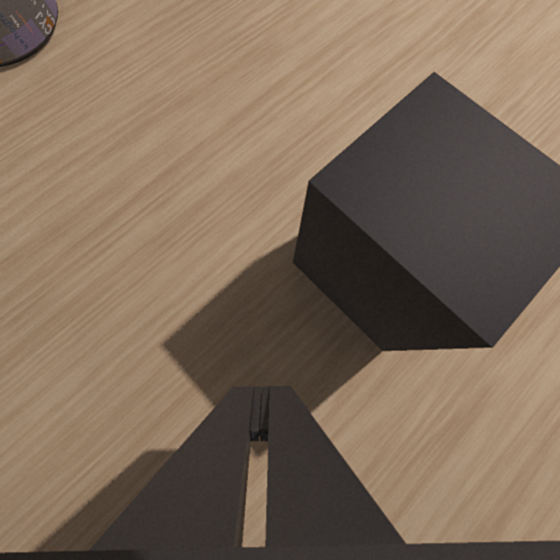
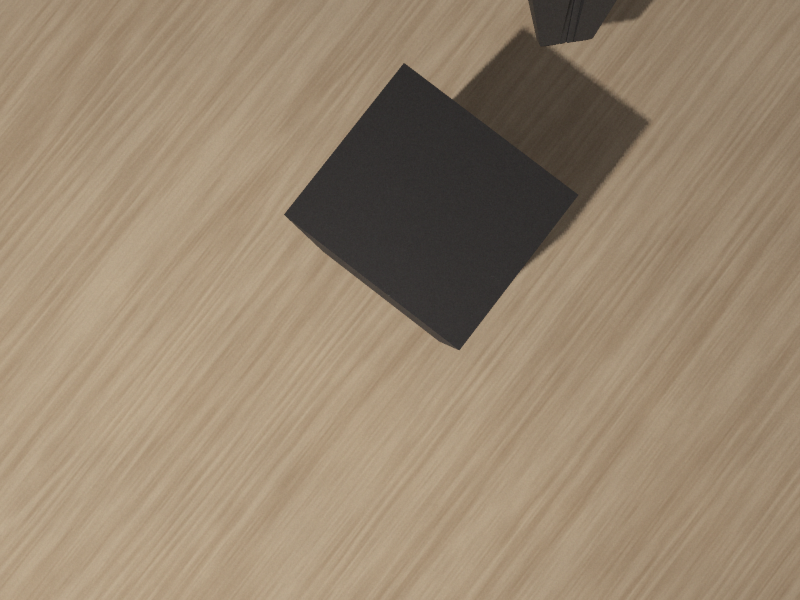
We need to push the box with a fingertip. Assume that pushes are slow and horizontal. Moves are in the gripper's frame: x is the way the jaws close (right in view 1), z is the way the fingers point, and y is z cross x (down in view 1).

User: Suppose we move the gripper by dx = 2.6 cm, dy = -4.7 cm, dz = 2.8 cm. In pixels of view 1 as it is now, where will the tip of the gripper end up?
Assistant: [337, 225]

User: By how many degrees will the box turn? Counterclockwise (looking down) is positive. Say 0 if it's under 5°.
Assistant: -11

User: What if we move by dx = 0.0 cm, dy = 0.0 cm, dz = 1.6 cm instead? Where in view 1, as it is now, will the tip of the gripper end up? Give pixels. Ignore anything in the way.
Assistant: [263, 362]

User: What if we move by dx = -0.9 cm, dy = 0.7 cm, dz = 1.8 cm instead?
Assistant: [240, 376]
